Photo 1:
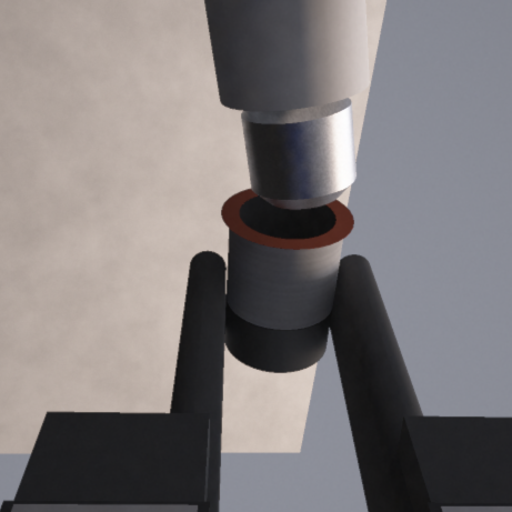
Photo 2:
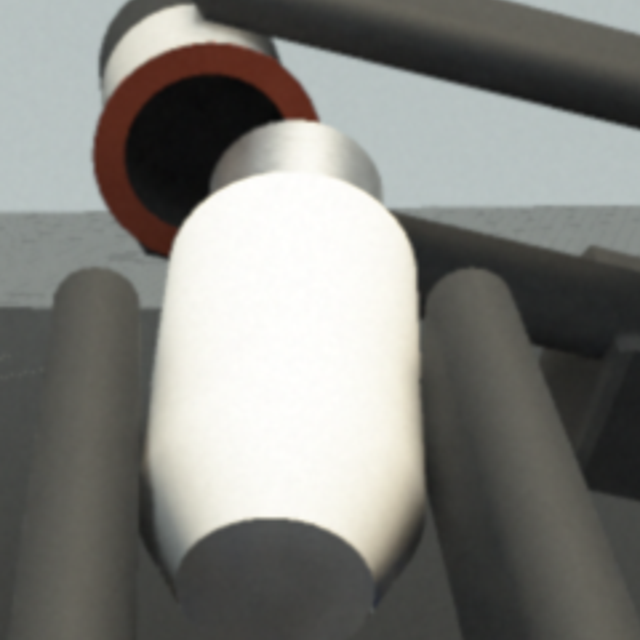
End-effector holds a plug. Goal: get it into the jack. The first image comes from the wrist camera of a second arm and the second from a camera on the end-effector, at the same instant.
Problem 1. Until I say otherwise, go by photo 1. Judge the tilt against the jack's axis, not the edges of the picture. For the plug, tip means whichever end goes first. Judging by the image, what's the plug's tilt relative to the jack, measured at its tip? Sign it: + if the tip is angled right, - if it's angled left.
12°
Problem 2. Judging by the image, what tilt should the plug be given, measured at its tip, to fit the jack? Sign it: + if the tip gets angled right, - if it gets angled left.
-12°
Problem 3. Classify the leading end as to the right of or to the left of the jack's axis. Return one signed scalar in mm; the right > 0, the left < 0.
2.2
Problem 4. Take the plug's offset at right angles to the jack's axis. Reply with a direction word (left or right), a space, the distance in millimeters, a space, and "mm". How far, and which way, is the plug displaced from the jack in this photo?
right 2.2 mm
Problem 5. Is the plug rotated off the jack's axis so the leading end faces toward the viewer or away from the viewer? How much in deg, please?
5 deg toward
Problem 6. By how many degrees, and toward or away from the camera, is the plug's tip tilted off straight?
5 degrees, toward the camera.
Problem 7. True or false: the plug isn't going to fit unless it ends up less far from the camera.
False
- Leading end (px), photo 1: (304, 195)
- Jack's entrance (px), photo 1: (287, 215)
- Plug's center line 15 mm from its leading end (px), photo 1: (293, 82)
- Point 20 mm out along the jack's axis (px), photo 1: (300, 81)
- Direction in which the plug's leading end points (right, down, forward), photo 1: [0.12, 0.85, 0.51]
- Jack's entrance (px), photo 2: (208, 155)
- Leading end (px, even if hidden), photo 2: (297, 184)
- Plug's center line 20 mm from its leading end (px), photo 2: (289, 325)
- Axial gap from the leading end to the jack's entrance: 6.7 mm
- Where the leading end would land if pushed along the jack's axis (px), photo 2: (287, 154)
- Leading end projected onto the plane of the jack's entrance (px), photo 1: (300, 238)
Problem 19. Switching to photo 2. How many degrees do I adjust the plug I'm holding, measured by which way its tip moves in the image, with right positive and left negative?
-11°
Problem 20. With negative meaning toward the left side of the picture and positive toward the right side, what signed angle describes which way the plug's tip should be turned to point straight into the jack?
-11°
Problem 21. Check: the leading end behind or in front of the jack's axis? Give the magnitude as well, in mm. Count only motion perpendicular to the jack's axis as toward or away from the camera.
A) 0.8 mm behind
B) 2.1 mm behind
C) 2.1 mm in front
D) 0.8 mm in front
B
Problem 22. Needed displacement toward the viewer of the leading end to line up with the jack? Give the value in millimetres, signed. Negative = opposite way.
2.1
